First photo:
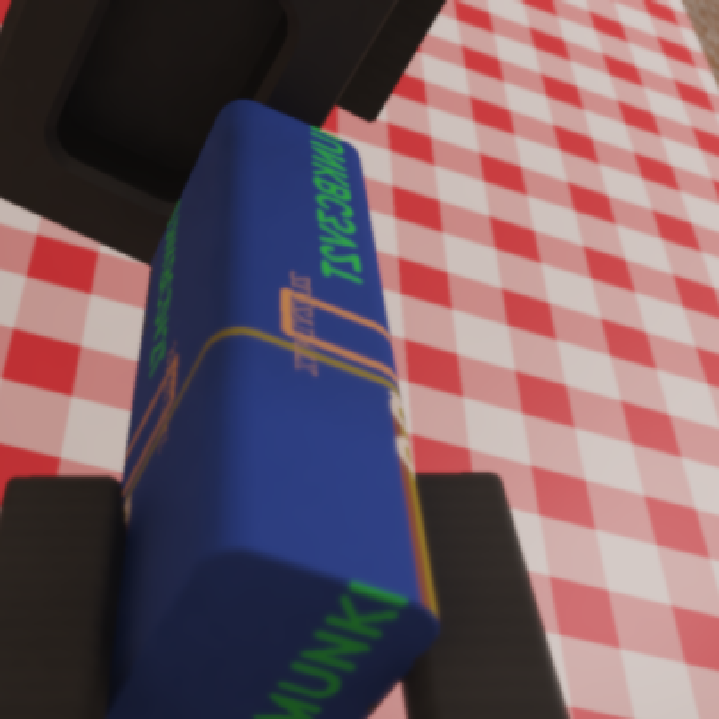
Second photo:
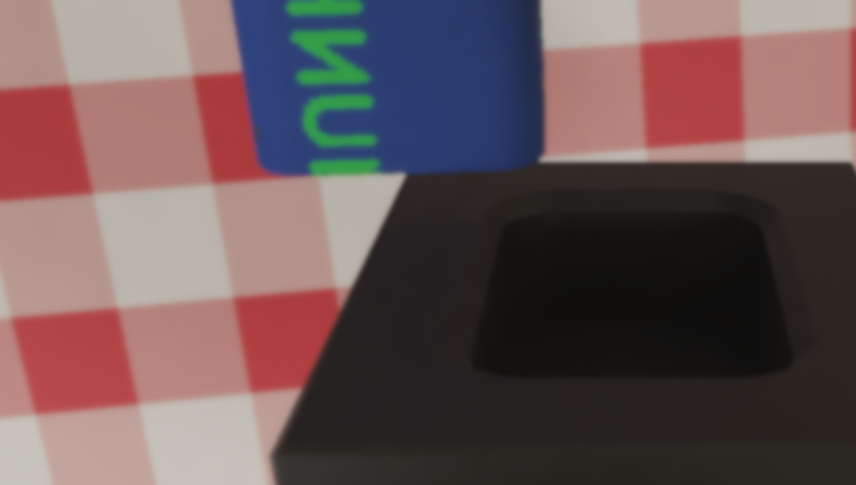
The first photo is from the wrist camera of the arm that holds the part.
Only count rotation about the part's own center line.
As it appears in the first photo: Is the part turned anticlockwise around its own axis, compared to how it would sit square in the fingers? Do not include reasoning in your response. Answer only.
no
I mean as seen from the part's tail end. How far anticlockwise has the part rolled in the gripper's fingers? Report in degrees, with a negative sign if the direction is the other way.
-25
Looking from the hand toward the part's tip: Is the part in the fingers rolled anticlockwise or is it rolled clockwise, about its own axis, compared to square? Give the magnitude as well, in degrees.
clockwise, 25°
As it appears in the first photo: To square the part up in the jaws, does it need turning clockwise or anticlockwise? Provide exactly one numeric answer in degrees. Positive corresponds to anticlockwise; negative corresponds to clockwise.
25
